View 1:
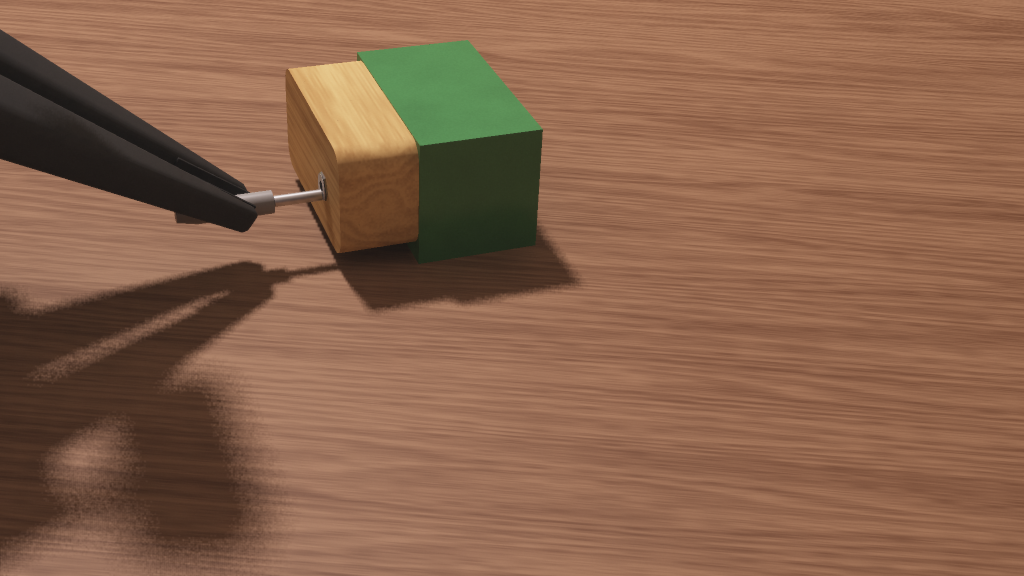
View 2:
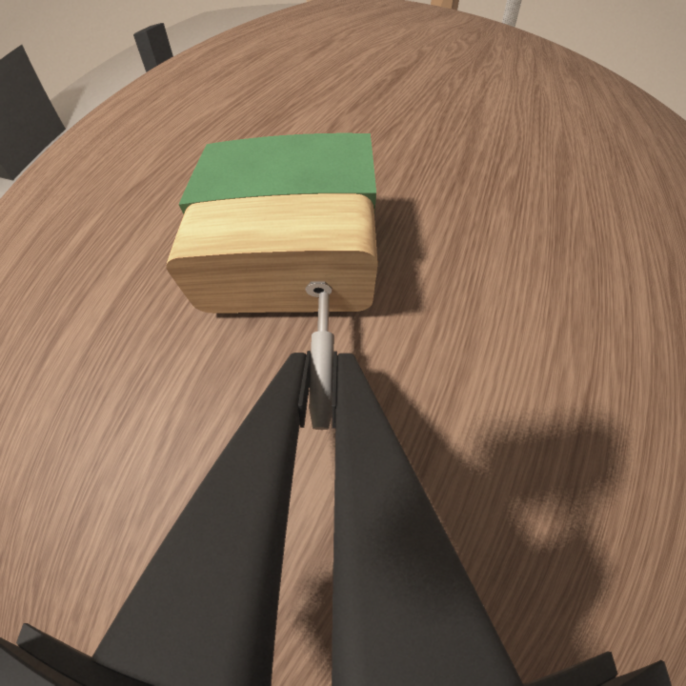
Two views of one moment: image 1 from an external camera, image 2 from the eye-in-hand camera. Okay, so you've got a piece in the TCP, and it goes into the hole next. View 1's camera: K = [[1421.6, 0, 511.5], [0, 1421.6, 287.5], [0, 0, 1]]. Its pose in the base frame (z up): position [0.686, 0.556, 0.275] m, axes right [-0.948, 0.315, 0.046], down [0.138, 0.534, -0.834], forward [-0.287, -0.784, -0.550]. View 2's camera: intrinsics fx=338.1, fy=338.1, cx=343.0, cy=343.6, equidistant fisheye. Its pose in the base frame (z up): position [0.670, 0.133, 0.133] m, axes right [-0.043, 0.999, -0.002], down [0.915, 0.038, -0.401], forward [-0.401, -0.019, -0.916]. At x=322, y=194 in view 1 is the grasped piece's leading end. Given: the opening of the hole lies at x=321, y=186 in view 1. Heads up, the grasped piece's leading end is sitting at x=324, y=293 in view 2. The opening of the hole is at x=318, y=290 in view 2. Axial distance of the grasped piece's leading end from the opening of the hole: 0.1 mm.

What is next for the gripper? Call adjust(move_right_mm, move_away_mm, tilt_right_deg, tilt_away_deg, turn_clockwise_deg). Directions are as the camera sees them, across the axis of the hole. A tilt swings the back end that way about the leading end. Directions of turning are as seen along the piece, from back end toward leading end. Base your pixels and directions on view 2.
adjust(-2.2, -1.9, 0, 0, 0)
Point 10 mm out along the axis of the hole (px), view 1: x=293, y=190
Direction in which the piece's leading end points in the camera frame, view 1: [0.93, -0.16, 0.32]
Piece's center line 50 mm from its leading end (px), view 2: x=320, y=423
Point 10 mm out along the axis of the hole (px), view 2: x=317, y=313
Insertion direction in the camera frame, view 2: [0.00, -0.92, 0.40]
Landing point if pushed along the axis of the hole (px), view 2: x=324, y=293
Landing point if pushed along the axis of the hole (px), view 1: x=322, y=194
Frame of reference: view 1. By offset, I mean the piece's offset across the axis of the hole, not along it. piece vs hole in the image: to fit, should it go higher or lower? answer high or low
high
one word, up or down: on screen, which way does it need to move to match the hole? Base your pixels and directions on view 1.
up
